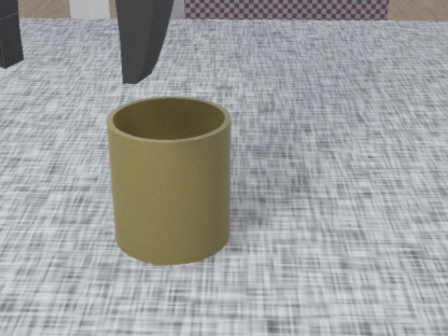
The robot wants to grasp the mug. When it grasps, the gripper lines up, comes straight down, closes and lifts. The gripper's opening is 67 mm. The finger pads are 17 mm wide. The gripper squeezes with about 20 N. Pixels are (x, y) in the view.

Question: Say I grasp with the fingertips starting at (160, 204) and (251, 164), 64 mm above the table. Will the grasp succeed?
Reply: No.
